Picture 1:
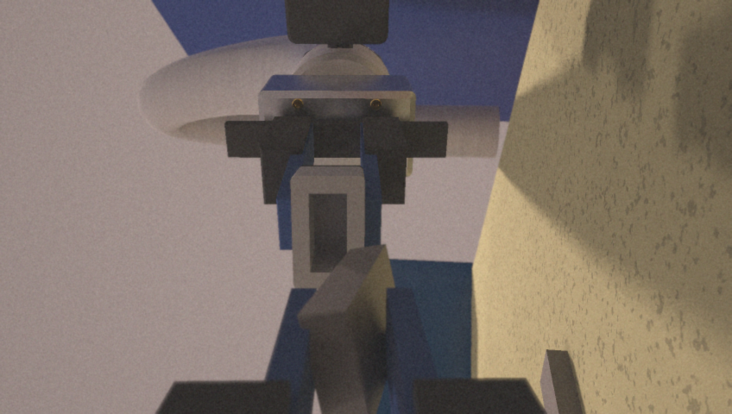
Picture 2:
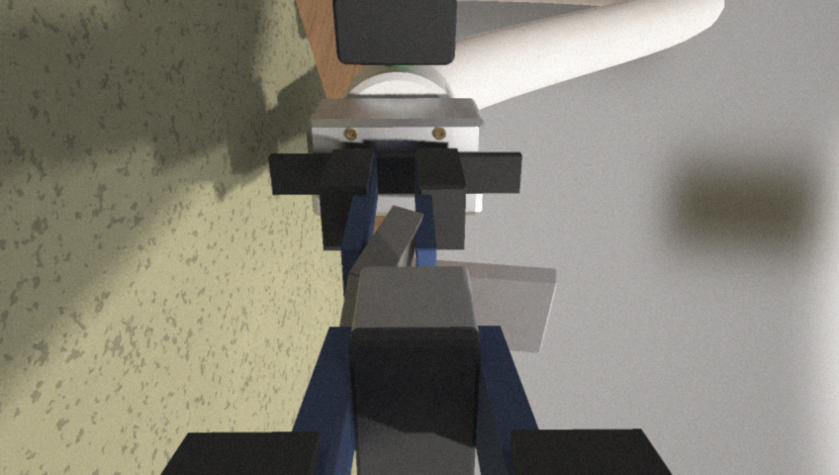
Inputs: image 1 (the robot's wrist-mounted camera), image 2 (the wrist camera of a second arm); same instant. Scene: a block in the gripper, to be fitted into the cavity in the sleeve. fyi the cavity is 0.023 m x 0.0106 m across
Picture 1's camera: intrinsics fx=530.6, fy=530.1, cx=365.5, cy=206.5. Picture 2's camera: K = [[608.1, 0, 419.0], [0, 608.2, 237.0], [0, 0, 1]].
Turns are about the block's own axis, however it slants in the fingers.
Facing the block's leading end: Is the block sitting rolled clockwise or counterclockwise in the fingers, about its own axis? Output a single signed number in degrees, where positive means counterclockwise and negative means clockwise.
-12
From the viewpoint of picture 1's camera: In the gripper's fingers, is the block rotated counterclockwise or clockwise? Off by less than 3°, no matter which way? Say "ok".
counterclockwise
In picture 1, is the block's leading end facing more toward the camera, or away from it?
away
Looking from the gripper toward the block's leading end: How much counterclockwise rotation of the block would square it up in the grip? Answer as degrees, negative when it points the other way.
-12
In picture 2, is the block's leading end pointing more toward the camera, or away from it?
toward
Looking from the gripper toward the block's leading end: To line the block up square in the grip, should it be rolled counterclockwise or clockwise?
clockwise
